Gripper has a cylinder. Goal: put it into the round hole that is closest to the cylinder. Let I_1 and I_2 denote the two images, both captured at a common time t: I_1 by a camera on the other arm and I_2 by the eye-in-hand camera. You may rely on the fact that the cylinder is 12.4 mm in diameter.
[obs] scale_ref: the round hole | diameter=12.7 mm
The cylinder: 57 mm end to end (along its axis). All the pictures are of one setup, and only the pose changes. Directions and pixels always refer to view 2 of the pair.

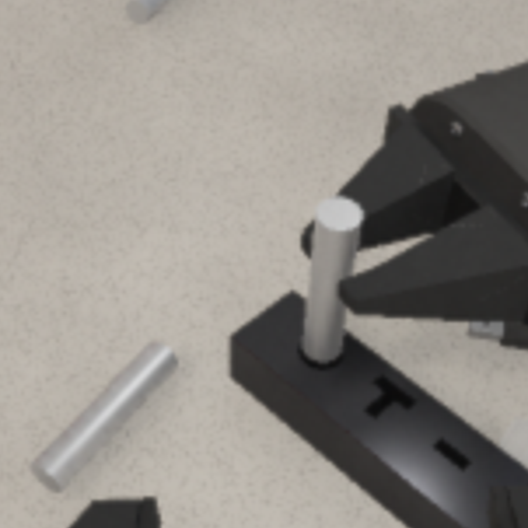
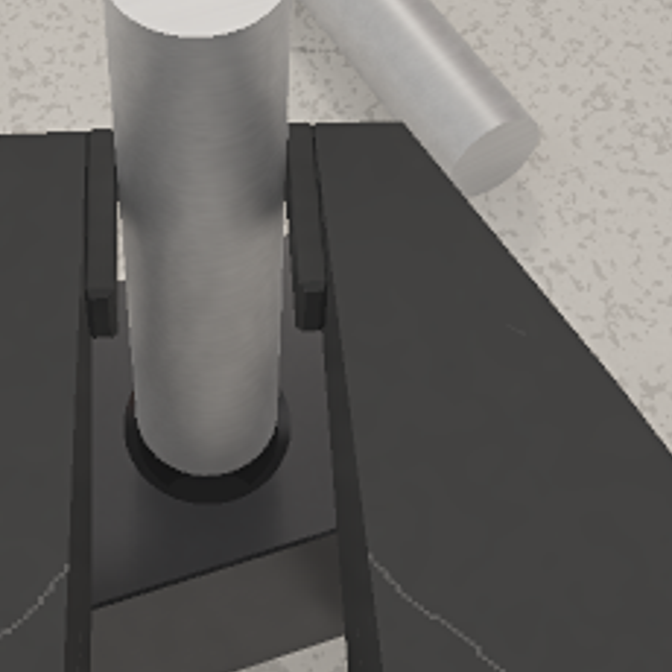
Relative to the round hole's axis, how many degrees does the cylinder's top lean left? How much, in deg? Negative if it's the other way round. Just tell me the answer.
0.0
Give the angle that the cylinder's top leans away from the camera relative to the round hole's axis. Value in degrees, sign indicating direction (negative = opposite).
0.0
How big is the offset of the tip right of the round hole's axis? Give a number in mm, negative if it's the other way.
0
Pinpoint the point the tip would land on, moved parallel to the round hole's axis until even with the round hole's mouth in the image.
(207, 423)
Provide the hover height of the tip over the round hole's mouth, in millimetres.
3

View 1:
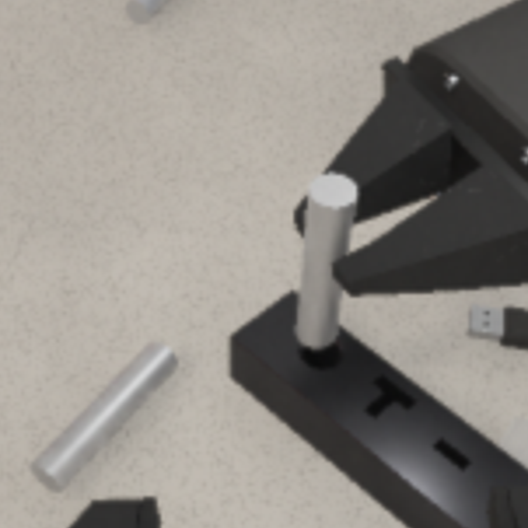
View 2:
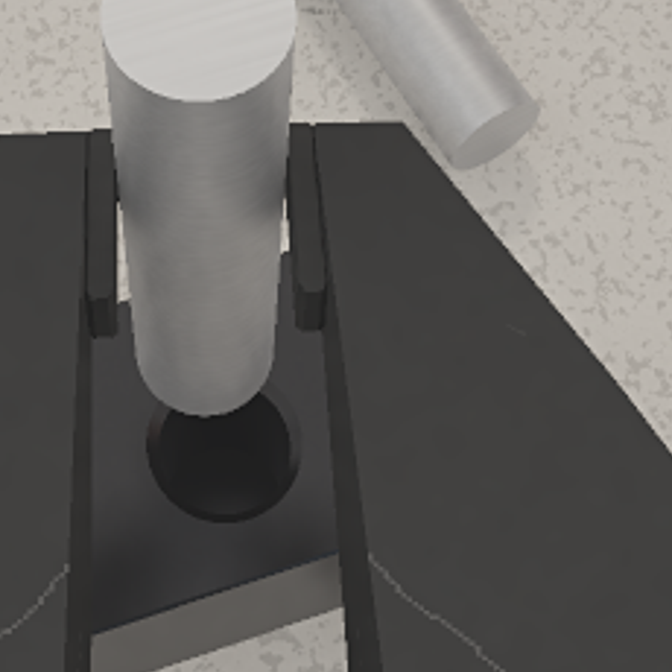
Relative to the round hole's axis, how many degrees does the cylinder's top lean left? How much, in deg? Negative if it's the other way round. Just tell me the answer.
0.0
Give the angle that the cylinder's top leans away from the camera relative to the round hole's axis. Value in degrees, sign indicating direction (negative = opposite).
0.0
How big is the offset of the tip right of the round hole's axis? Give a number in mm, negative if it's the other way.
-2
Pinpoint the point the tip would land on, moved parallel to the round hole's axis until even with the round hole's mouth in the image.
(205, 400)
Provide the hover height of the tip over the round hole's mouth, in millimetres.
14
